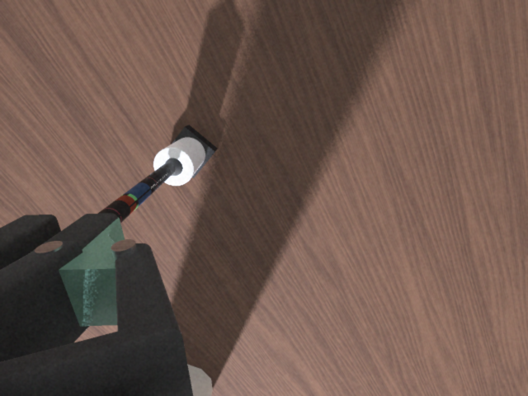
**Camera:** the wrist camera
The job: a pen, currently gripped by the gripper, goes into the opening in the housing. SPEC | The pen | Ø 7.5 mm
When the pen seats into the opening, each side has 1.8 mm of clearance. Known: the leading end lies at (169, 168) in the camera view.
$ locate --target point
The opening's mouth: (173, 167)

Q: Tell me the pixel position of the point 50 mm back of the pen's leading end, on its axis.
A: (130, 201)
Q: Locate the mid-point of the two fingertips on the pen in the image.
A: (79, 241)
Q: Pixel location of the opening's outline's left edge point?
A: (164, 167)
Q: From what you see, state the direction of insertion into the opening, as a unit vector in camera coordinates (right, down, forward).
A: [-0.02, -0.38, 0.93]
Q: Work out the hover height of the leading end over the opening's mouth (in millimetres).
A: 3.8 mm
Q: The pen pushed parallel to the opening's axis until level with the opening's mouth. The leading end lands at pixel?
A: (171, 166)
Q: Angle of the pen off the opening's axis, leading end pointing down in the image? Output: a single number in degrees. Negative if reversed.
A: 0
